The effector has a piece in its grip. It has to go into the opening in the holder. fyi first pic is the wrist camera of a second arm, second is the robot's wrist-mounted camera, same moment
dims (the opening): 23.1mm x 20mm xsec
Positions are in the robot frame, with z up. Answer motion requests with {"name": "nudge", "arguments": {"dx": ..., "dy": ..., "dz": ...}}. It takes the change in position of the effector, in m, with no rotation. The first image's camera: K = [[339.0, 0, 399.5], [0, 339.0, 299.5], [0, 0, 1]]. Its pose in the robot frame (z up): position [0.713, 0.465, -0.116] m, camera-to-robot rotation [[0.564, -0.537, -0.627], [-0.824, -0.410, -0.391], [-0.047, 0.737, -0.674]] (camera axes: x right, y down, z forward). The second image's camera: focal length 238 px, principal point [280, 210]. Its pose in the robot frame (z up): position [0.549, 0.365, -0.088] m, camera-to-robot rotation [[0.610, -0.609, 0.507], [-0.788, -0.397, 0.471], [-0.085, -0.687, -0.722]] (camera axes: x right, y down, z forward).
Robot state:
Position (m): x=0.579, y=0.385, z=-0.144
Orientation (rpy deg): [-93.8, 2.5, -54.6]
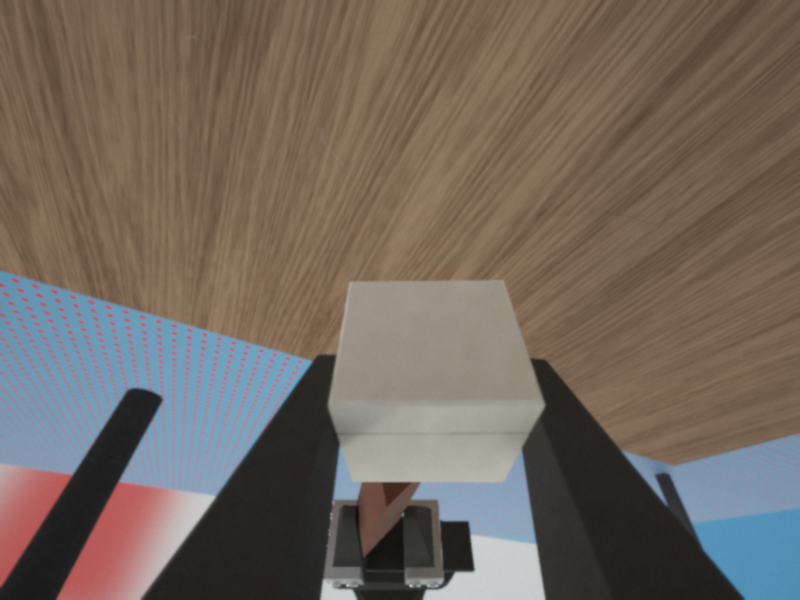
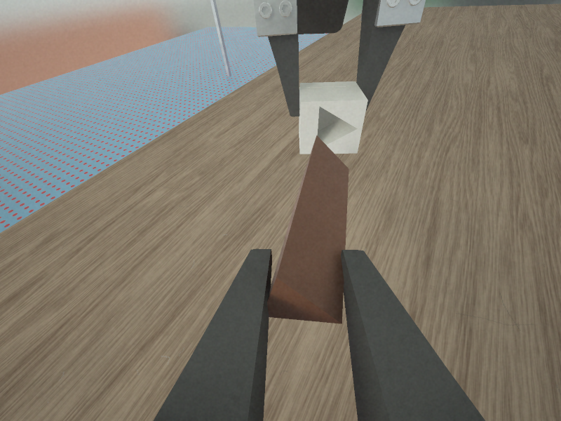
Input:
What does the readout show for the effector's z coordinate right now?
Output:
-0.144
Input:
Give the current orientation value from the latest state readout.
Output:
[-93.8, 2.5, -54.6]
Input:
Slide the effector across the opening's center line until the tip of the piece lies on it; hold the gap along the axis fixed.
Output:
{"name": "nudge", "arguments": {"dx": 0.004, "dy": -0.006, "dz": 0.000}}
